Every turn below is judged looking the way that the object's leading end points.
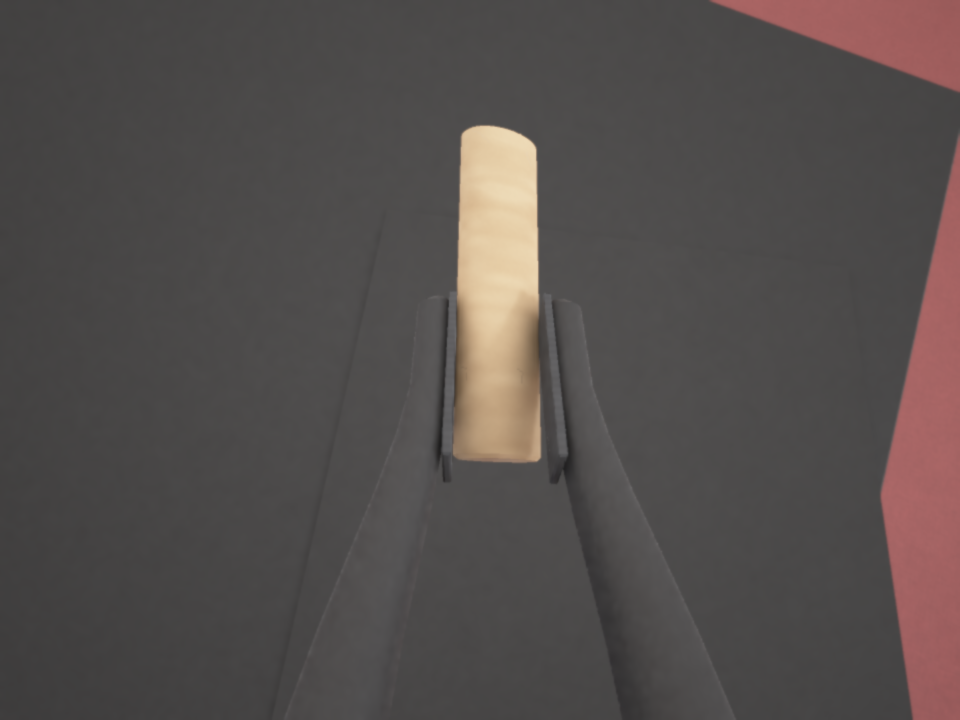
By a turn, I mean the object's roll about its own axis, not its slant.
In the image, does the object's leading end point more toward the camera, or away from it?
Away
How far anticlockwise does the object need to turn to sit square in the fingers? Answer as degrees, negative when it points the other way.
+22
